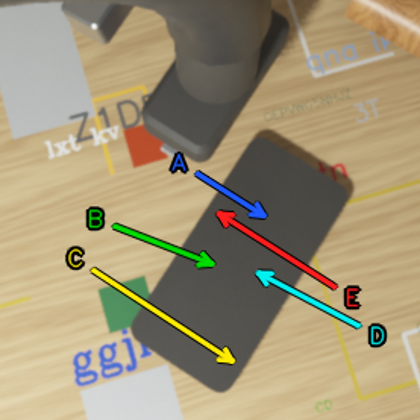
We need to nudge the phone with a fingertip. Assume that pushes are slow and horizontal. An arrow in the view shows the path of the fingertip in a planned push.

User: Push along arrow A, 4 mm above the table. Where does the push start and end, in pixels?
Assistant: From (197, 173) to (263, 215)

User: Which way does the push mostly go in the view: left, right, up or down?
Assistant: right

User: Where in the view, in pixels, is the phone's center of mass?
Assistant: (240, 262)

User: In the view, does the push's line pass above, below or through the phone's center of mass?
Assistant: Above it

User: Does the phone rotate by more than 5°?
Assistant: Yes
